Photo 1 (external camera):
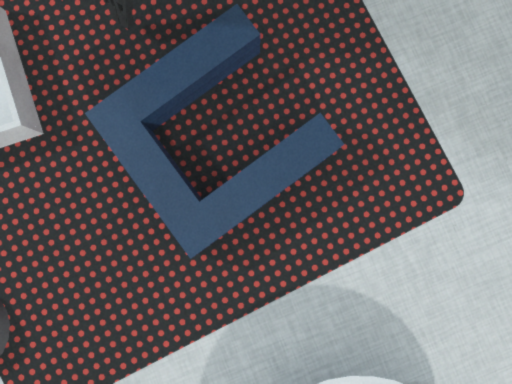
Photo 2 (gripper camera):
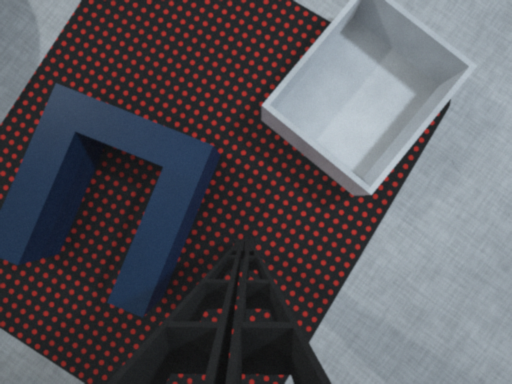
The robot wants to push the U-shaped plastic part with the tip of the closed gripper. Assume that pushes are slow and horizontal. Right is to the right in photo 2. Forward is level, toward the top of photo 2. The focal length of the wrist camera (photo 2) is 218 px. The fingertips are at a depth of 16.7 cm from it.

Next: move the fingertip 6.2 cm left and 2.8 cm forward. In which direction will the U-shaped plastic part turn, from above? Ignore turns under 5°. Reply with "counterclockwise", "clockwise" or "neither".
neither

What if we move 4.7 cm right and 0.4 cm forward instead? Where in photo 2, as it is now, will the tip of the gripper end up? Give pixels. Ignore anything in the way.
(306, 237)

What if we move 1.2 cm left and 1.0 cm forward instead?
(228, 230)

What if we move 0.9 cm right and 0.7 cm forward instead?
(256, 233)

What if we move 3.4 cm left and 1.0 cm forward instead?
(200, 229)

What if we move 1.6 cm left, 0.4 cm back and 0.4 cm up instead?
(223, 249)

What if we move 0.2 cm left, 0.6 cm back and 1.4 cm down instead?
(244, 247)
